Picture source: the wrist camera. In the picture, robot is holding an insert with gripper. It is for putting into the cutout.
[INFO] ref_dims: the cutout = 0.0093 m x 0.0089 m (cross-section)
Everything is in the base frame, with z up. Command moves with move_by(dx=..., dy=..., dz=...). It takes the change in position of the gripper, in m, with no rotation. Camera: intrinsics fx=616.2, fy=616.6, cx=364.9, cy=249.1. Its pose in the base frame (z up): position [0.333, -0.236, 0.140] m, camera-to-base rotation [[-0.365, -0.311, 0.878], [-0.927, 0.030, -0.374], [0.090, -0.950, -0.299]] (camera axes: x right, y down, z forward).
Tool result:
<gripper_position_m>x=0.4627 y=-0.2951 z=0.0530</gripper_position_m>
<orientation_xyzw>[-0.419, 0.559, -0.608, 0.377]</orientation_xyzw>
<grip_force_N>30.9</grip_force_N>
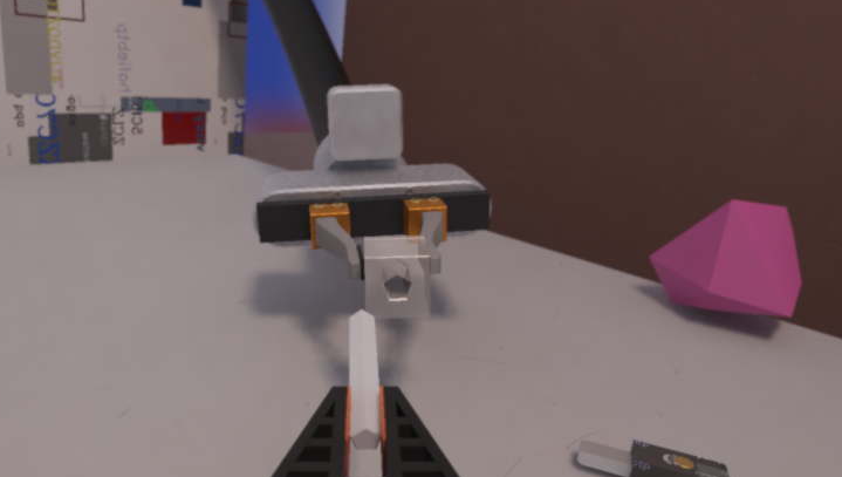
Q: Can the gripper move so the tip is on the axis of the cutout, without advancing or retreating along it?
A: move_by(dx=-0.0043, dy=-0.0105, dz=0.0070)

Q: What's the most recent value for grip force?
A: 30.9 N
